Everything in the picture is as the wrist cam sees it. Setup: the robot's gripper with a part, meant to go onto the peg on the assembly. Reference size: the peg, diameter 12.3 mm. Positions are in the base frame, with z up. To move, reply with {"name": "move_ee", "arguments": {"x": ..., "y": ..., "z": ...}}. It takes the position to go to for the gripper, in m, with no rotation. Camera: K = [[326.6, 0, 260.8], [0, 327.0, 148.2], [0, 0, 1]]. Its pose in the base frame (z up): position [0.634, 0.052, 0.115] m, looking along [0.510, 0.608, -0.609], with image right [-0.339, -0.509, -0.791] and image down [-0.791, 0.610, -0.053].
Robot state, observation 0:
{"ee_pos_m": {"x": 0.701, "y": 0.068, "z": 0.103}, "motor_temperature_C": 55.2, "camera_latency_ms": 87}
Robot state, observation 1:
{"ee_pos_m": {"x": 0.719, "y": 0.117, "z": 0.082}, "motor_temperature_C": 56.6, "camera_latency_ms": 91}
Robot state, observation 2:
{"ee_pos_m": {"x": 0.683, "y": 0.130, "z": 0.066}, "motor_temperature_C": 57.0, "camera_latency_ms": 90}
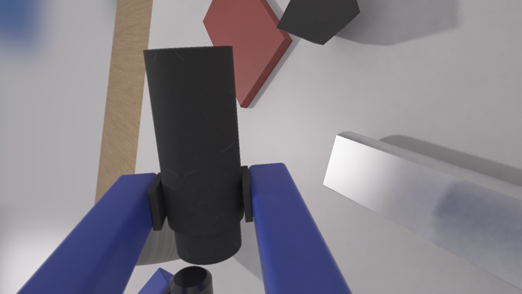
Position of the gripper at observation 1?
{"x": 0.719, "y": 0.117, "z": 0.082}
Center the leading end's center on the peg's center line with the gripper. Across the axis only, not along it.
{"name": "move_ee", "arguments": {"x": 0.679, "y": 0.129, "z": 0.074}}
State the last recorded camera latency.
90 ms
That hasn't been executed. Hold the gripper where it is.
{"name": "move_ee", "arguments": {"x": 0.683, "y": 0.130, "z": 0.066}}
